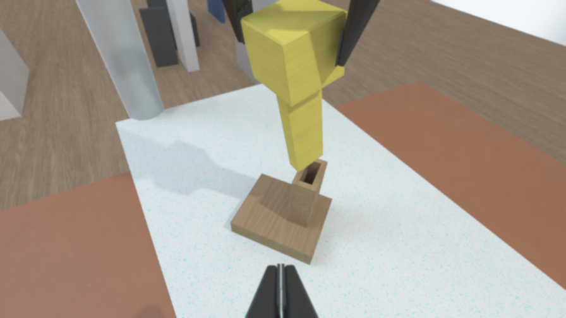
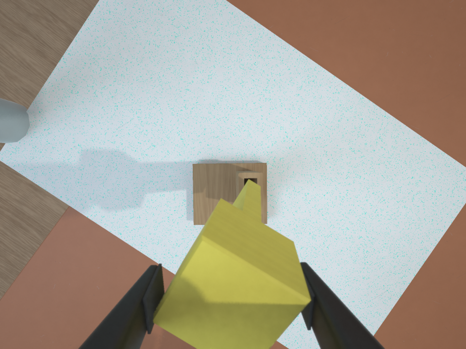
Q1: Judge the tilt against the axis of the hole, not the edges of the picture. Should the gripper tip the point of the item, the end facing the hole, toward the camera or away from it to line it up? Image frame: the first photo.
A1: Toward the camera
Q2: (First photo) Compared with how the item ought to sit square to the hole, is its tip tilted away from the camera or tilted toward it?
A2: Away from the camera
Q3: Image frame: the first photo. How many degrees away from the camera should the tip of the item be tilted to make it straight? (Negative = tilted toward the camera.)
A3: -8.9°
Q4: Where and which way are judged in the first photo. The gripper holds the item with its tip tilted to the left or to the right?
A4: The tip is tilted to the right.
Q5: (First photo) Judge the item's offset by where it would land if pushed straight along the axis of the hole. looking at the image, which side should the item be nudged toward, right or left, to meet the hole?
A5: right
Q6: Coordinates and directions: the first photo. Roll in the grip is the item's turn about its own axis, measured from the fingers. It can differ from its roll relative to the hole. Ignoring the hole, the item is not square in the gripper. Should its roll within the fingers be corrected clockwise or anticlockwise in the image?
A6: Anticlockwise
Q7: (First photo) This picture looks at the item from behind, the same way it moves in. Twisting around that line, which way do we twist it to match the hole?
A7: Counterclockwise.
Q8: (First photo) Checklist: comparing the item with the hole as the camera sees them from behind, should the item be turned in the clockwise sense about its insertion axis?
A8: No
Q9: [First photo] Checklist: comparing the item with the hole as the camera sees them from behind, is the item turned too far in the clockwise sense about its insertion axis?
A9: Yes
